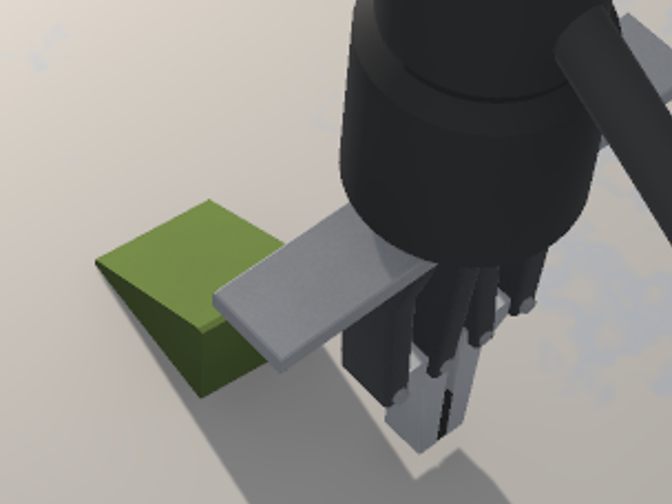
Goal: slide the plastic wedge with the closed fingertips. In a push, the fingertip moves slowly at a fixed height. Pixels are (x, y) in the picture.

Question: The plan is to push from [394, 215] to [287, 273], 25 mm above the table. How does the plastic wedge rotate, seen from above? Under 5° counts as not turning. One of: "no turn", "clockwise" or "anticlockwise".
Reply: clockwise
